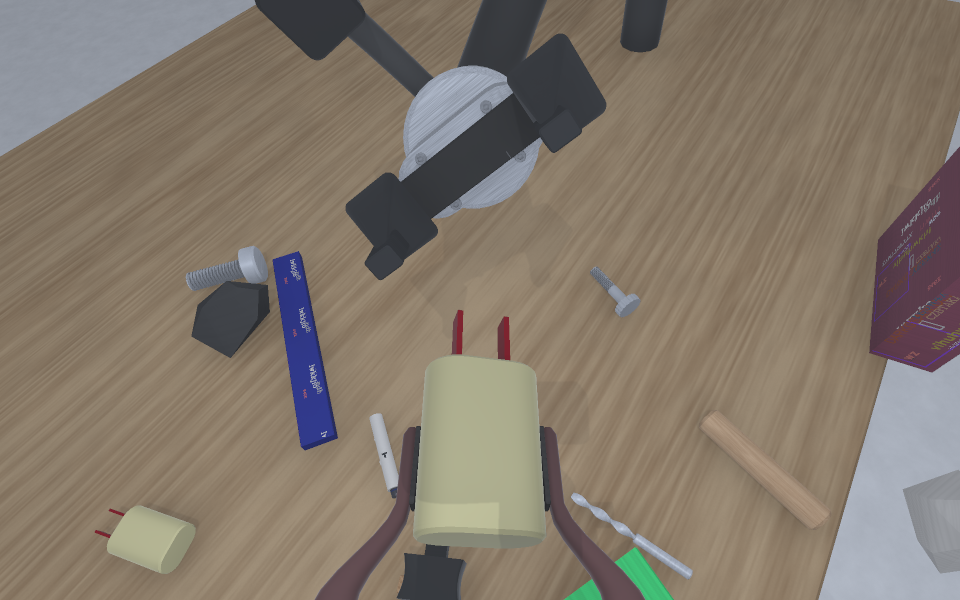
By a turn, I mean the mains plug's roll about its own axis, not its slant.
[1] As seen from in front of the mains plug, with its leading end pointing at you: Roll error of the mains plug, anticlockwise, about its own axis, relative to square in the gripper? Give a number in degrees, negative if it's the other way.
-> +14

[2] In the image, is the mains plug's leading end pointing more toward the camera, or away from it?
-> Away

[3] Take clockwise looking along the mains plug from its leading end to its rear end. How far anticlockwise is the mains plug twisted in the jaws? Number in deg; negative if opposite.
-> +14
